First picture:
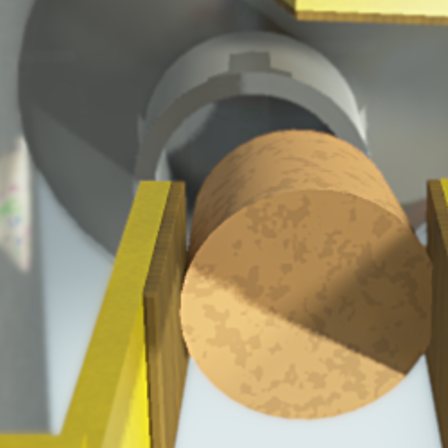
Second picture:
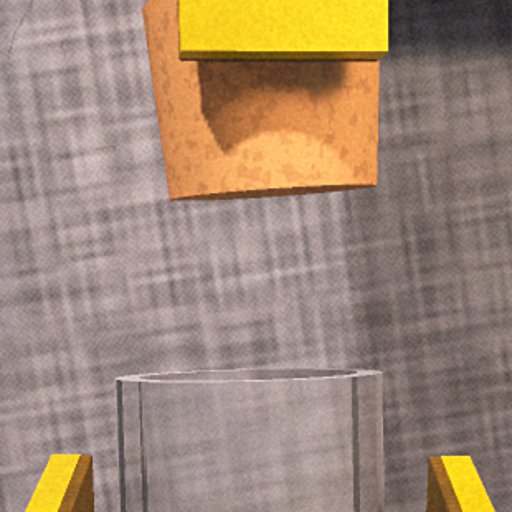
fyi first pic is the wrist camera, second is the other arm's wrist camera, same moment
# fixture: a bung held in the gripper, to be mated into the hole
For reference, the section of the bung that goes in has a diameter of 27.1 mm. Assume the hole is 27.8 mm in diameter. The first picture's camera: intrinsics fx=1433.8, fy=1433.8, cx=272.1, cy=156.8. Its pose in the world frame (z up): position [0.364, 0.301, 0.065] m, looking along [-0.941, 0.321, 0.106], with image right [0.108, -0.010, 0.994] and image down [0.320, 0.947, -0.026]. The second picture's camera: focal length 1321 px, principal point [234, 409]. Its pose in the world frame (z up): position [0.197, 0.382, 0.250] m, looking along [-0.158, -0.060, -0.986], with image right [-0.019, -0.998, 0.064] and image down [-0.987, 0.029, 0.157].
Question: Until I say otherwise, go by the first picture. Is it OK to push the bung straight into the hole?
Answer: Not yet. Tilt the bung's tail end 2 deg left and 3 deg to the near side, pivoting on its leading end. Shift the bung 5 mm left and 3 mm to the far side. Then slide it straight in.
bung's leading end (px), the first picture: [293, 225]
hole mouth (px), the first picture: [253, 188]
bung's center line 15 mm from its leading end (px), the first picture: [304, 277]
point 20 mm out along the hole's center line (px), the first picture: [255, 241]
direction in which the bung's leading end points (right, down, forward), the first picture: [-0.07, -0.36, 0.93]
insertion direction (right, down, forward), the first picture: [-0.02, -0.32, 0.95]
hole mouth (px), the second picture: [248, 374]
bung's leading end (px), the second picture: [272, 192]
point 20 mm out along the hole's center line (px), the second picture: [244, 216]
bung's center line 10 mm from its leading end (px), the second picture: [267, 110]
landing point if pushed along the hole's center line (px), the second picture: [277, 375]
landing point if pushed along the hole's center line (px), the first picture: [288, 166]

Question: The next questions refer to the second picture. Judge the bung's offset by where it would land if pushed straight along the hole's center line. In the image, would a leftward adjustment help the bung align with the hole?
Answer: Yes

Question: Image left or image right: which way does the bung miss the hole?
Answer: Image right

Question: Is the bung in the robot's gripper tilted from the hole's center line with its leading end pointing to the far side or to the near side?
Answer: far side
